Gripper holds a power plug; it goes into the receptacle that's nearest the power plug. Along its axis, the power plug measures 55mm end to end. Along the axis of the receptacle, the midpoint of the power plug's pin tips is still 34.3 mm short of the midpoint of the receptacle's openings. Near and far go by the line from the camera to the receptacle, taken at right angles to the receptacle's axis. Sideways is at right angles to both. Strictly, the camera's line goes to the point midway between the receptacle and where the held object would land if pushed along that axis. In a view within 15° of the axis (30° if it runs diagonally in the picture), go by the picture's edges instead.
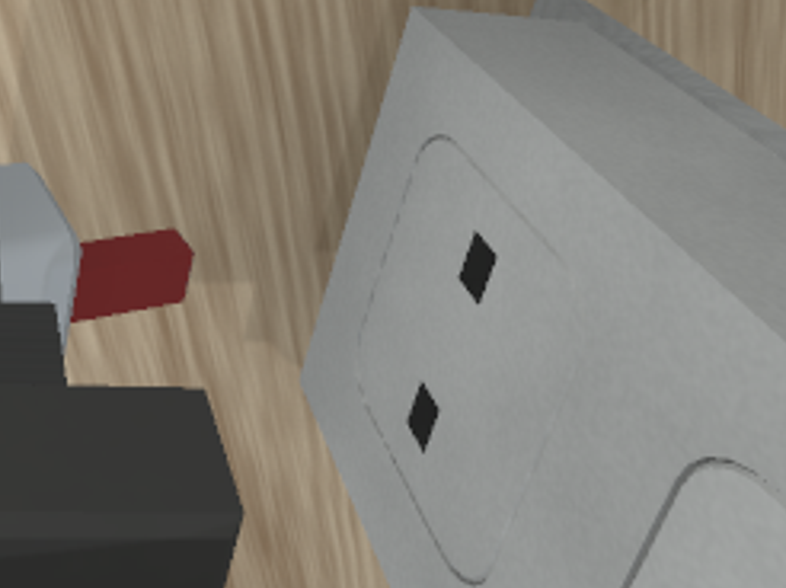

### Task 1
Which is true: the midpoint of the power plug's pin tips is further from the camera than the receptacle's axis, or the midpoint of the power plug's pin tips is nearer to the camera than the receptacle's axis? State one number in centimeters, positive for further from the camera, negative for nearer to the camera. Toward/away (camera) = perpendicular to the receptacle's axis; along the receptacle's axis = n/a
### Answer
-0.16
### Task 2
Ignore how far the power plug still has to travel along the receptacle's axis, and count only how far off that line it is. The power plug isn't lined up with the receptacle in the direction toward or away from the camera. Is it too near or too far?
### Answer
Too near
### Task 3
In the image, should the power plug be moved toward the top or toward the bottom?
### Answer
Top
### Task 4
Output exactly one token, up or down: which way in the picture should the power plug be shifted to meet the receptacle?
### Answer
up
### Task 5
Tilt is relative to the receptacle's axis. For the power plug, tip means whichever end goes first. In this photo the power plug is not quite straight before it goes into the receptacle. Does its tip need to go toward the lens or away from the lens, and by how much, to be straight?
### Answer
Toward the lens, 11°
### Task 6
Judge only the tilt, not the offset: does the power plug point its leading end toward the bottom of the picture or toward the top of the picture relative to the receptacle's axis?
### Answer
Up
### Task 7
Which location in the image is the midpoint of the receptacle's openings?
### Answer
(449, 344)
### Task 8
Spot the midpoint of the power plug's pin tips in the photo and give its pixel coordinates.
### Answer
(166, 345)
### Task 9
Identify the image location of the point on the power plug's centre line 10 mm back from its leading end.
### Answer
(82, 363)
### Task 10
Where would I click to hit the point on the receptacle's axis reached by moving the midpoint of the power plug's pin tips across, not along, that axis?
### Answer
(161, 331)
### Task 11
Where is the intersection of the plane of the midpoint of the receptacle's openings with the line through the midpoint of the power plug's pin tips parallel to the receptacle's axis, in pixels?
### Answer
(458, 359)
